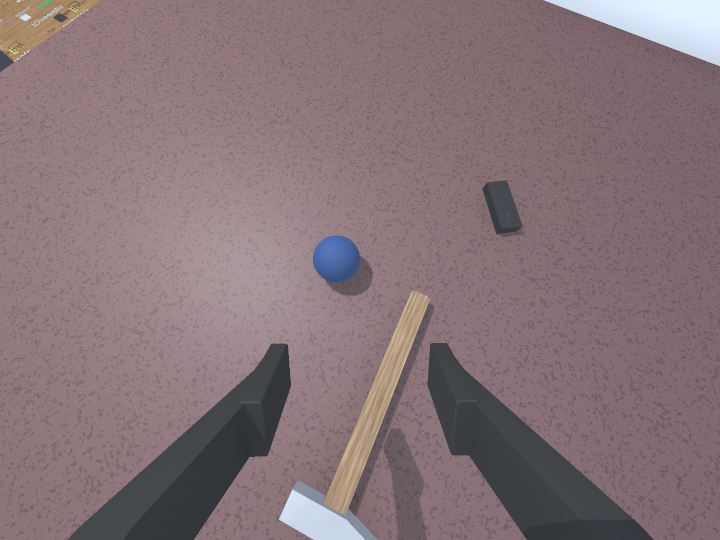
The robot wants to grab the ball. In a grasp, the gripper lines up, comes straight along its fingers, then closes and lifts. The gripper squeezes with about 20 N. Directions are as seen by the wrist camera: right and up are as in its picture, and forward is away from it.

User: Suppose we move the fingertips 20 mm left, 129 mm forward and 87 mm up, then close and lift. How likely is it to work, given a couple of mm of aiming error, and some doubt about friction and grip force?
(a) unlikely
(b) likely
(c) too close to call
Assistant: a
